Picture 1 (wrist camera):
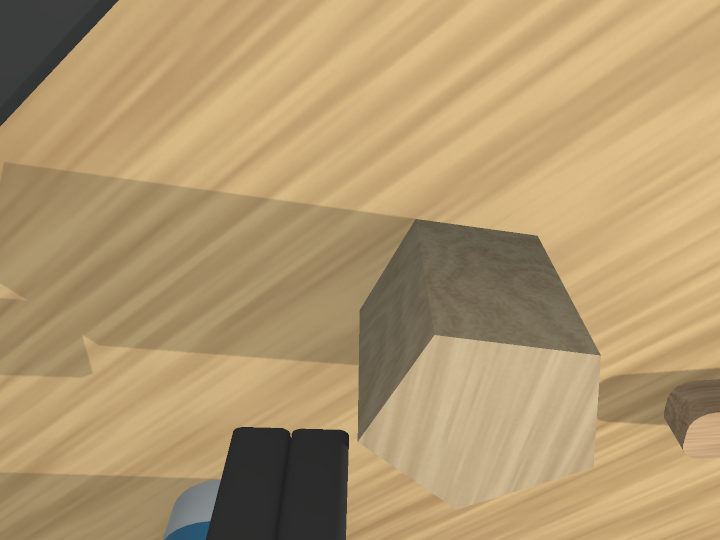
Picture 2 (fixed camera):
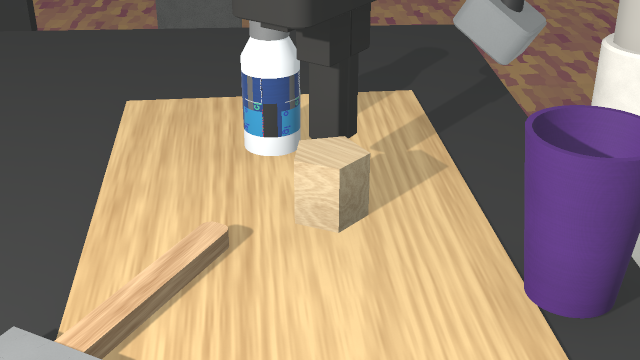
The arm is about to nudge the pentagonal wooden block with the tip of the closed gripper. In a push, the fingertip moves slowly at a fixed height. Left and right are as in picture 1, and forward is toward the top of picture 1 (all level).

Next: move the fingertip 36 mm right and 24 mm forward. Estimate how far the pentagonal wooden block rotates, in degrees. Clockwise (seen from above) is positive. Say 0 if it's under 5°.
36
